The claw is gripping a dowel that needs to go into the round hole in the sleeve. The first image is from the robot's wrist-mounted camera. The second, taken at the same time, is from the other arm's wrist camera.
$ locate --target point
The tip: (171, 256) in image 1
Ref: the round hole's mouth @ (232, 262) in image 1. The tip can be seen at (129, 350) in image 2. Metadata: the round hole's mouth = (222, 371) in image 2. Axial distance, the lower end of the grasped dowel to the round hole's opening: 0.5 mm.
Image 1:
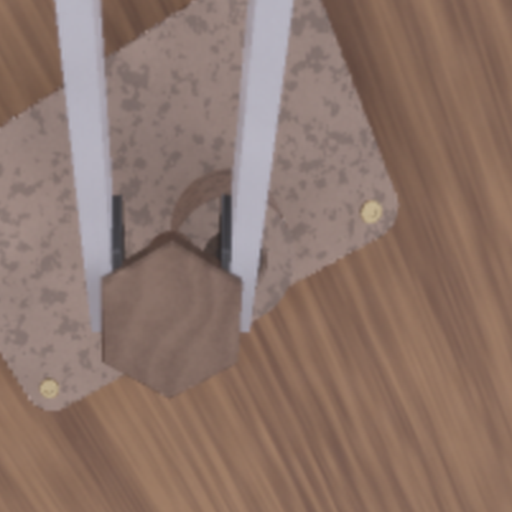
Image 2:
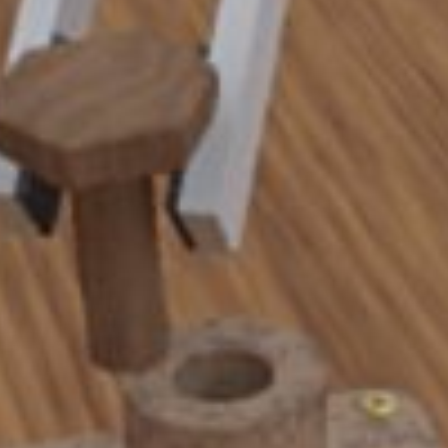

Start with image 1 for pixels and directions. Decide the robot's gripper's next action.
Swing the dowel's rear end 5° up in the image, pivoting on its tip. Shift the dowel 10.7 mm right and 1.1 mm down in the image. Then slide it straight in.
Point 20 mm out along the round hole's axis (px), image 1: (238, 291)
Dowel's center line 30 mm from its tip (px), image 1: (170, 318)
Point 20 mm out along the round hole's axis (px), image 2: (214, 203)
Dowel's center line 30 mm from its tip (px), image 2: (102, 108)
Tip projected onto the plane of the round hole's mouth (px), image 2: (129, 354)
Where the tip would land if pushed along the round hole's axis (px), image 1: (171, 255)
